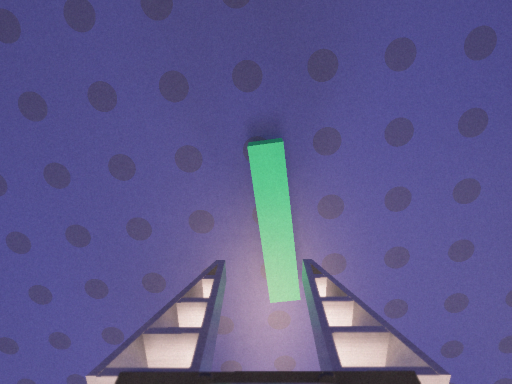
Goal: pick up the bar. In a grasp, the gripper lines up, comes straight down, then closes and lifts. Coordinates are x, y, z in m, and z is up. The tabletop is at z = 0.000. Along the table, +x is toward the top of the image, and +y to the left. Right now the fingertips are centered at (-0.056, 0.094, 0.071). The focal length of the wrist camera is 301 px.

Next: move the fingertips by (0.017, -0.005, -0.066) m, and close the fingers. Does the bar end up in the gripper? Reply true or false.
true

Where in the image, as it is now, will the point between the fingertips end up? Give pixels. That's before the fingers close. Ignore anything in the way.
(270, 198)

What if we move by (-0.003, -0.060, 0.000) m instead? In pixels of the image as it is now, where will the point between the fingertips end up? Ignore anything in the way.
(375, 274)

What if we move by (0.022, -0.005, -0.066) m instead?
(270, 192)
